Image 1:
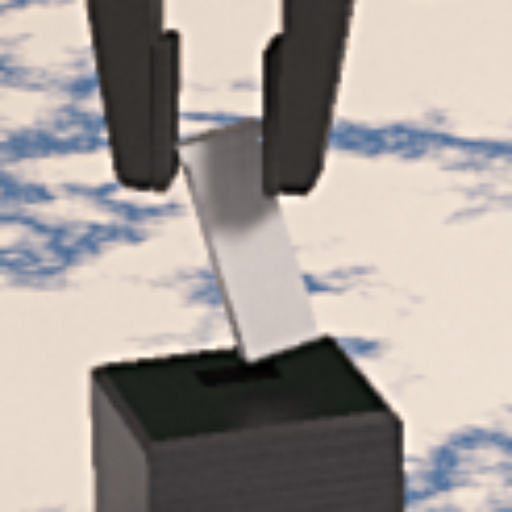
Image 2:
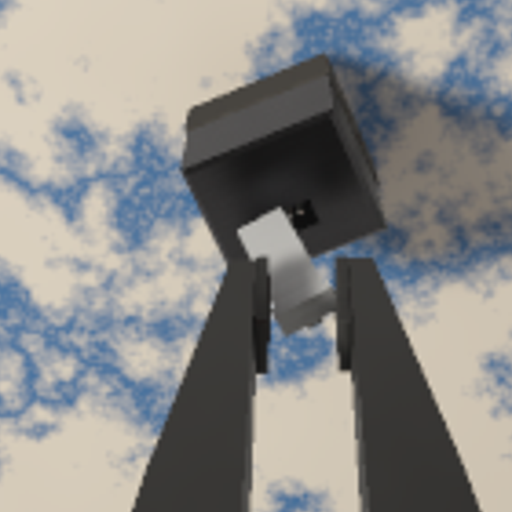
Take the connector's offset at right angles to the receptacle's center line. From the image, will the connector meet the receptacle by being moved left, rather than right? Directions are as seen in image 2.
No
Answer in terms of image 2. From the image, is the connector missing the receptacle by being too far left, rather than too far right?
Yes
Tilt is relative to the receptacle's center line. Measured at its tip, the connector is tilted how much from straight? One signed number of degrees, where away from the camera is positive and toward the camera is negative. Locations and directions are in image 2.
-9.0°
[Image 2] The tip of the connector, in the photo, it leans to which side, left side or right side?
left
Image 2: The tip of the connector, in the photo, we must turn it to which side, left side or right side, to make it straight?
right
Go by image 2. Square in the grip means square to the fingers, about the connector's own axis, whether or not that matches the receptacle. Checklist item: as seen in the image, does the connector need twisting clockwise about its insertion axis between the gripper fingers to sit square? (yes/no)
Yes
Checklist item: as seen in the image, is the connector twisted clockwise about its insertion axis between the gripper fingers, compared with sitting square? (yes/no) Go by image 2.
No
